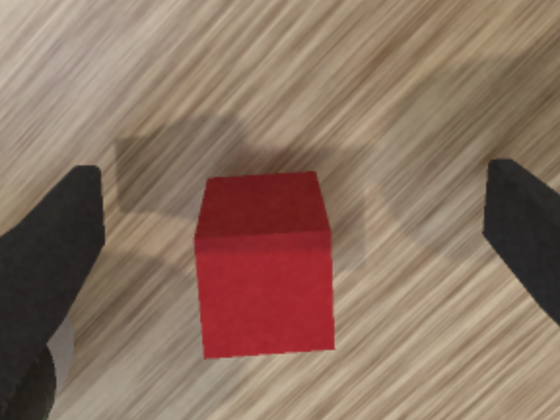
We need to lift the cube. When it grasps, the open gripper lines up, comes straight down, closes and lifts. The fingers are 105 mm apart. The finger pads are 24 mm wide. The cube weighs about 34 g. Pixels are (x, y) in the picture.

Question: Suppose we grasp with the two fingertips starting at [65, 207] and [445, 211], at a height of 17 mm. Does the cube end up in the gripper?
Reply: Yes.
